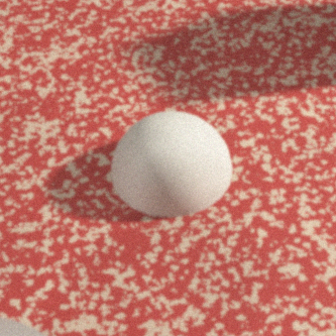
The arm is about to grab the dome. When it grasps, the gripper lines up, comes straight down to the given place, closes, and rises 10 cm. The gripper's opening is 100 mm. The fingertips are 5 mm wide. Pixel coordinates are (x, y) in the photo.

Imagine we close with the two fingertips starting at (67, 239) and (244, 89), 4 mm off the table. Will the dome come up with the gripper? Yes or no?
Yes
